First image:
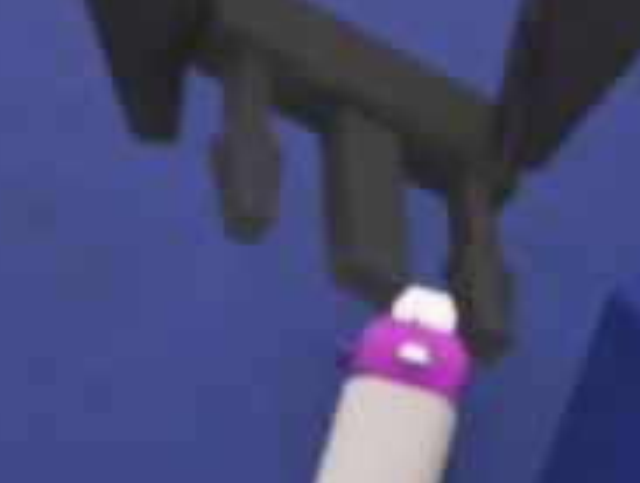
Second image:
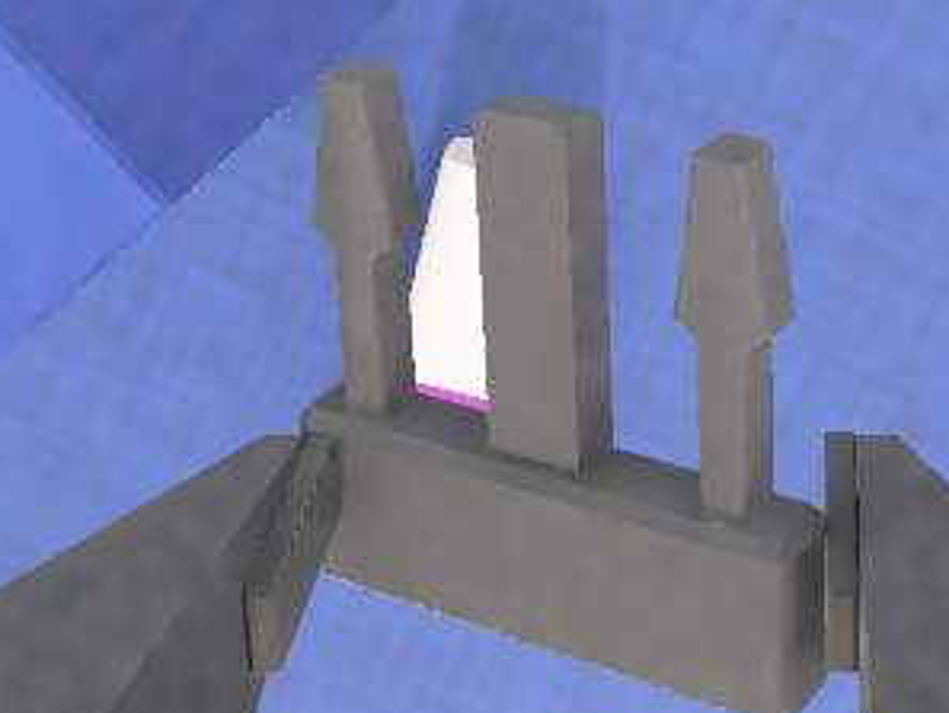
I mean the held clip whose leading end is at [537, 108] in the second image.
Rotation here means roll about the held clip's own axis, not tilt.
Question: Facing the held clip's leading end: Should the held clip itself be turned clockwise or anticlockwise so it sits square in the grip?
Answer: anticlockwise
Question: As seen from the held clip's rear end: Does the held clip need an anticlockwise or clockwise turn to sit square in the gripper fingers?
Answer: clockwise
